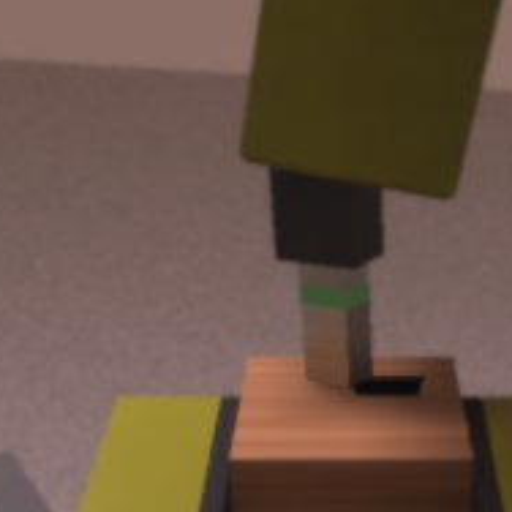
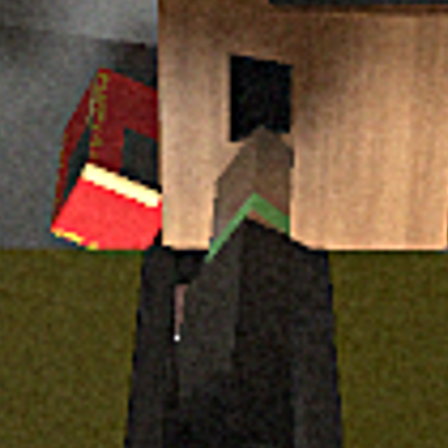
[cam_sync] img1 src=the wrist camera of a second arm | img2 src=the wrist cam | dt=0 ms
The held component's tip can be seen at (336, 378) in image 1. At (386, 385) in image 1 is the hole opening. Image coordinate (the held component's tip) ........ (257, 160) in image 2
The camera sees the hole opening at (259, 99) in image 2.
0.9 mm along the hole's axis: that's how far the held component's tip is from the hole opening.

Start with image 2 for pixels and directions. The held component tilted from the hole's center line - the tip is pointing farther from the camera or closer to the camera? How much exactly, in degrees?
Closer, 2.5°
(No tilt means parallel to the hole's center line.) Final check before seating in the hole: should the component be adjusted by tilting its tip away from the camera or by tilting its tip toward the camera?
It should be adjusted by tilting its tip 2.5° away from the camera.
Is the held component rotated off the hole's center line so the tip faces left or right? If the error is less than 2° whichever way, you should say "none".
Right
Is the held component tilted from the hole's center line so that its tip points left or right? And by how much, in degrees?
Right, 3.3°
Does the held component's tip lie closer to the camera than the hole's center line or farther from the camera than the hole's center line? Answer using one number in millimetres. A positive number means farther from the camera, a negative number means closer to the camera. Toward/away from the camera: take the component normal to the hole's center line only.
+5.9
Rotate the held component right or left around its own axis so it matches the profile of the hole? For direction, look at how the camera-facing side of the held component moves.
Left
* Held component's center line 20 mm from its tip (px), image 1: (327, 206)
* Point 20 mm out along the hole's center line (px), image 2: (260, 246)
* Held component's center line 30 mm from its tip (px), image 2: (236, 409)
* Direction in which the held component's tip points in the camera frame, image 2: [0.07, -0.71, 0.70]
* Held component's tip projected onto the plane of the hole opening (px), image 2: (257, 154)
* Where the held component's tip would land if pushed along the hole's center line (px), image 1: (336, 385)
